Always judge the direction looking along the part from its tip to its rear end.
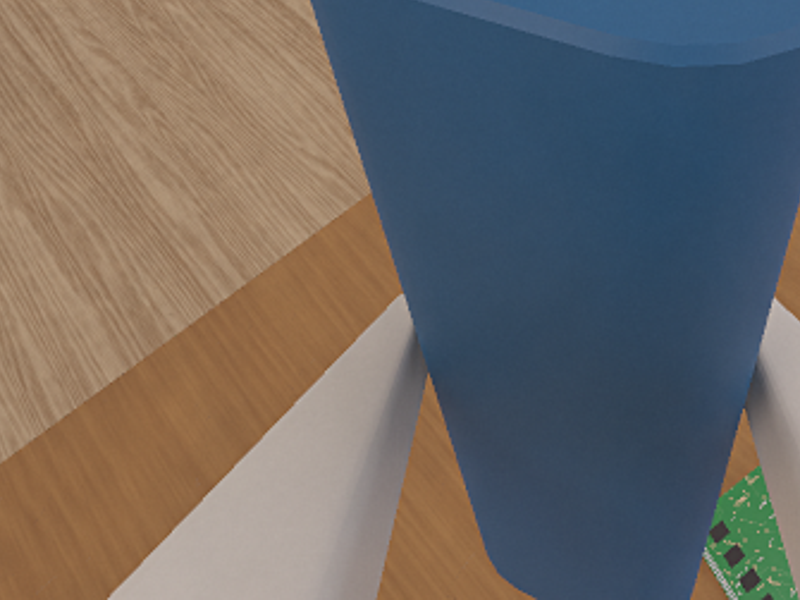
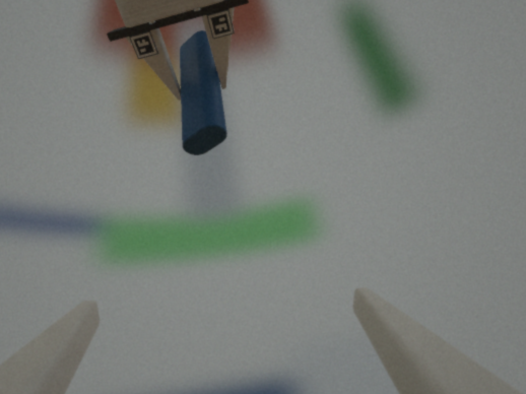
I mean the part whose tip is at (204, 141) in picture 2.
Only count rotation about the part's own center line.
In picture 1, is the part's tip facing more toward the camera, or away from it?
Away
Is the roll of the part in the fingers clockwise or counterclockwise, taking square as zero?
Counterclockwise
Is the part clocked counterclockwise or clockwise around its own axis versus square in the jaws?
Counterclockwise
